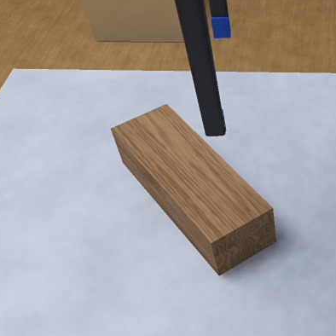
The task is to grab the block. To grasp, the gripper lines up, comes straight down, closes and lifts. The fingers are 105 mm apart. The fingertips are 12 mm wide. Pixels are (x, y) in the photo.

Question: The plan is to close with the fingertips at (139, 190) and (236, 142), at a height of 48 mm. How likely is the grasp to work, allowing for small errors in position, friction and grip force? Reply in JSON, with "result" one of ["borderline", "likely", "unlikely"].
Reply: {"result": "borderline"}
